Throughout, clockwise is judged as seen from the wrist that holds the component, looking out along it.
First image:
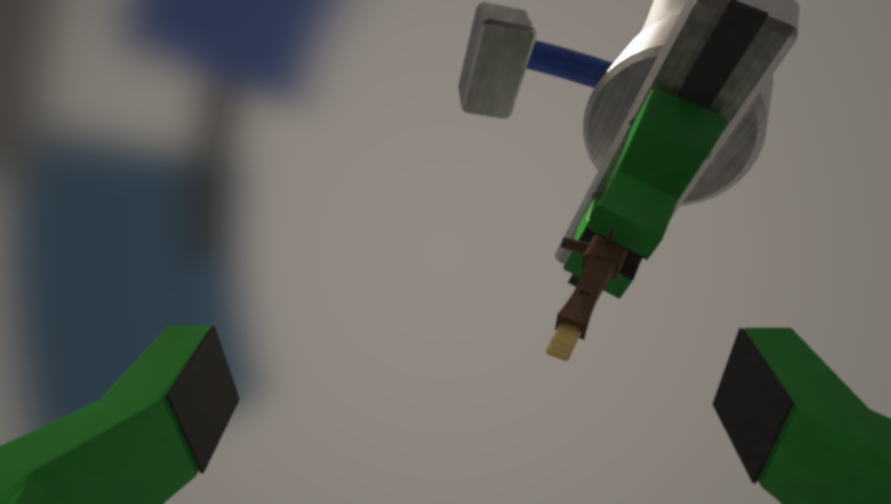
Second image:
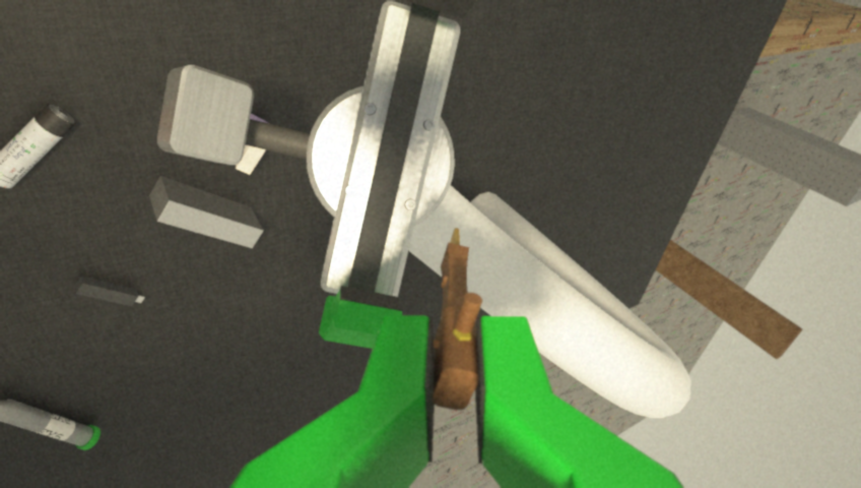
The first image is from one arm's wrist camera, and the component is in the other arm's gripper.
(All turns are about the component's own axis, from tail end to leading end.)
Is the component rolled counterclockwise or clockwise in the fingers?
Clockwise

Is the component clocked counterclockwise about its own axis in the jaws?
No
